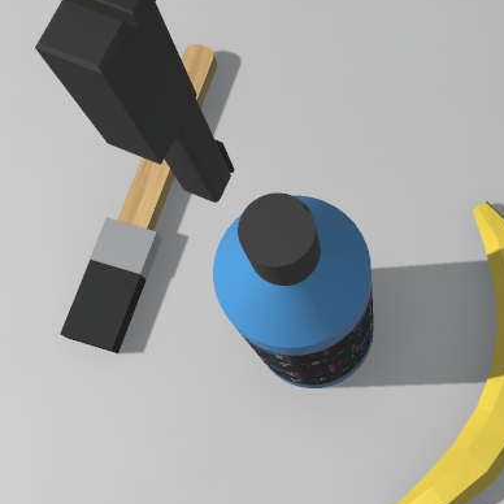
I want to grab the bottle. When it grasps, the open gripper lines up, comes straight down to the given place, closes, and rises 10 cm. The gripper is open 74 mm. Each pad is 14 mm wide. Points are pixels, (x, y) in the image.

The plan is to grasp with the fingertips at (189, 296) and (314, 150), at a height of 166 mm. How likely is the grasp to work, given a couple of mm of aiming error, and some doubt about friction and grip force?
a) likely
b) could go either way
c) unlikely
b
